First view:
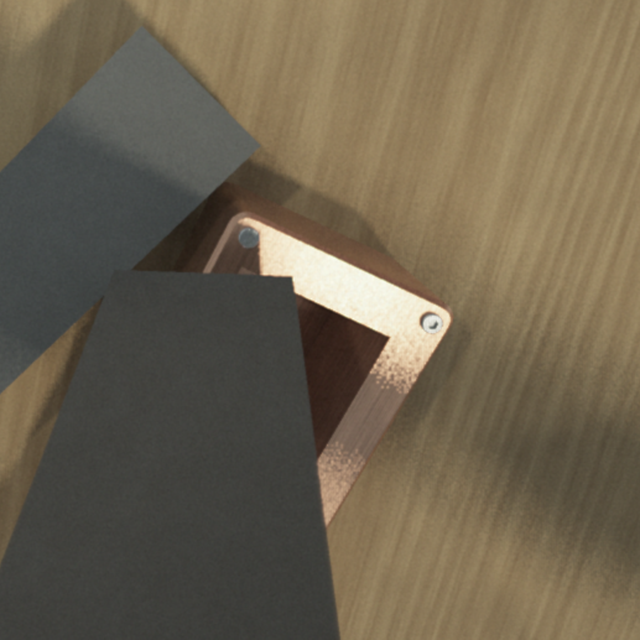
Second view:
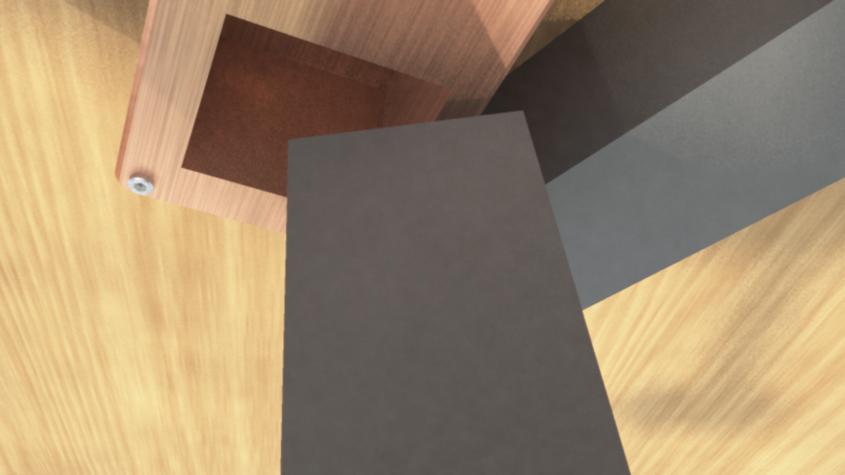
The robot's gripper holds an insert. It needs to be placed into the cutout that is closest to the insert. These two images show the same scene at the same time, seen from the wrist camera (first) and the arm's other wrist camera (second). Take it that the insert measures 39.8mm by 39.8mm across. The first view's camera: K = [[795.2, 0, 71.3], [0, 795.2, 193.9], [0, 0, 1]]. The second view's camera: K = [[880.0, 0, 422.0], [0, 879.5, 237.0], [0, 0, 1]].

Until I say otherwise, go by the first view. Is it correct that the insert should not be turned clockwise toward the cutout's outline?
No

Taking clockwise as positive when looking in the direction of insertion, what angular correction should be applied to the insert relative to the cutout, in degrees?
27°

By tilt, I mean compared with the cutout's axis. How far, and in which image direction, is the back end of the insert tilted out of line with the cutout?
9° to the left

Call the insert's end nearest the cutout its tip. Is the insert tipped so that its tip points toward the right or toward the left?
Its tip points toward the right.

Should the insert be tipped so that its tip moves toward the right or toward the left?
Its tip should move toward the left.

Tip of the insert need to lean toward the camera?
No

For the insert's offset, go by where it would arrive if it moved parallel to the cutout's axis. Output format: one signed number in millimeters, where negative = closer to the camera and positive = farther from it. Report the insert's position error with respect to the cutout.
-15.4

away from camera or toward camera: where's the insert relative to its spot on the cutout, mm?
toward camera, 15.4 mm

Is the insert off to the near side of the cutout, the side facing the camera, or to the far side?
near

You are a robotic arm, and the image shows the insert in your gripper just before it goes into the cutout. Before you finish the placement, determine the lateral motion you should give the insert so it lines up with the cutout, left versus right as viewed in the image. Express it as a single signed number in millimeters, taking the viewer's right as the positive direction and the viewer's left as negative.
+15.5 mm

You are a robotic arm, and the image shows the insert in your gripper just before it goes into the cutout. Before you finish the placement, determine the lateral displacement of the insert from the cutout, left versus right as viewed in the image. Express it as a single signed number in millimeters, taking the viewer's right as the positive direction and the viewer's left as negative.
-15.5 mm
